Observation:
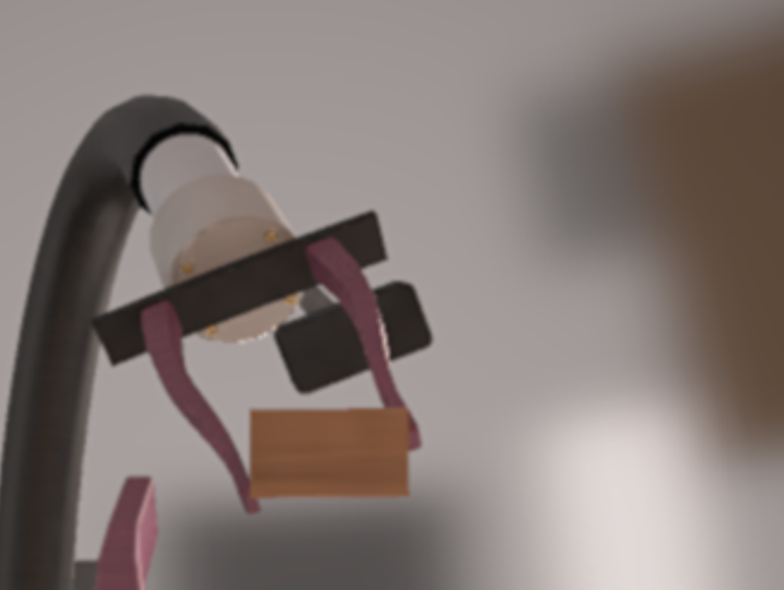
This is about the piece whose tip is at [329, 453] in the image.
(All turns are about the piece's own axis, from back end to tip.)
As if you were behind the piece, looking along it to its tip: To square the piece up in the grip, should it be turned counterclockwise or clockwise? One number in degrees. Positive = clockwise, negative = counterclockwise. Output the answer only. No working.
21
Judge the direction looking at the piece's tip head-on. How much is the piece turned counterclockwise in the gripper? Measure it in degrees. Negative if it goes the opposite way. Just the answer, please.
-21
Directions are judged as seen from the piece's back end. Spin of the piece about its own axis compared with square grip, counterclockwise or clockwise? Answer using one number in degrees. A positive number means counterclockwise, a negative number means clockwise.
21
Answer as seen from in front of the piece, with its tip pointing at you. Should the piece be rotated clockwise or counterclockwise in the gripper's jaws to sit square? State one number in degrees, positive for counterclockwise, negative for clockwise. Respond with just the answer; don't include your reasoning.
21
